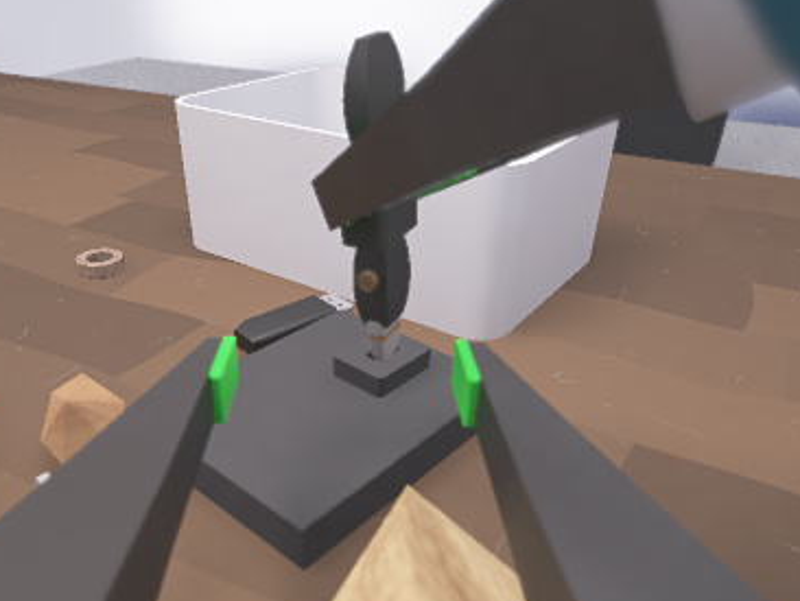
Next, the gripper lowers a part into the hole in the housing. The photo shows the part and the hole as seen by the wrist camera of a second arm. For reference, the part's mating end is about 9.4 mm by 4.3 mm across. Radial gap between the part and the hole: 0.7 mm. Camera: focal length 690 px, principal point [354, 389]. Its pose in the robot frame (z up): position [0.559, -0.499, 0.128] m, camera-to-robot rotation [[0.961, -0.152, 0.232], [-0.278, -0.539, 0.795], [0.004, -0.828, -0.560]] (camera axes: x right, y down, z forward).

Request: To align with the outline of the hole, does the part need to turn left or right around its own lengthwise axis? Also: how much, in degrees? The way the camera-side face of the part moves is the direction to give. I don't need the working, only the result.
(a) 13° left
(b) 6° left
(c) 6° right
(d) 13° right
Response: a

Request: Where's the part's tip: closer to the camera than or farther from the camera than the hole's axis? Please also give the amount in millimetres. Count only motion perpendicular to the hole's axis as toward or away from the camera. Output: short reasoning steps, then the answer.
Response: Leading end at [385, 355], hole at [382, 351]
Gap along the axis ≈ 19.4 mm
Pushed straight in, it lands at [382, 418]
Its miss has a component of 67.1 px closer to the camera
Scale that way ≈ 1.95 px/mm
Offset = 67.1 / 1.95 = 34.4 mm
Answer: 34.4 mm closer

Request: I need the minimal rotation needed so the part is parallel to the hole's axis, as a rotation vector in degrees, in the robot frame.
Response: [0, 4, 0]

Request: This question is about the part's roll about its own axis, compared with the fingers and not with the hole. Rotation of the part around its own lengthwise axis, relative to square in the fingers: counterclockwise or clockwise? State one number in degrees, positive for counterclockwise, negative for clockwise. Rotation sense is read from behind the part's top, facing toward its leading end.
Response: +21

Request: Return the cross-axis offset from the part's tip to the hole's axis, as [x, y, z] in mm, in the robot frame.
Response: [10.6, 32.8, 0.0]

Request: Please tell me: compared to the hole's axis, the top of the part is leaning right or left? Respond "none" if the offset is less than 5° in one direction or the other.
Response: none

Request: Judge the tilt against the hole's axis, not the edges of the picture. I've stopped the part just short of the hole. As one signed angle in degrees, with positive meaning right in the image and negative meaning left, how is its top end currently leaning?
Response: -3°

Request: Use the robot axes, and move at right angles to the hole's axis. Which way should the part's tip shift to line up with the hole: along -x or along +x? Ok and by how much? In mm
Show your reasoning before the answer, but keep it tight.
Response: Move right ≈ -0.7 mm, along [0.94, -0.33, 0.00]
Move farther from the camera ≈ 34.4 mm, along [0.33, 0.94, 0.00]
x: -0.7 × 0.94 + 34.4 × 0.33 = 10.7 mm
Answer: 10.7 mm +x
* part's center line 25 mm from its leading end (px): [381, 262]
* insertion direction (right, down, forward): [0.00, 0.83, 0.56]
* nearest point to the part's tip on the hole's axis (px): [384, 293]
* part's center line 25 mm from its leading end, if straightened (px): [388, 261]
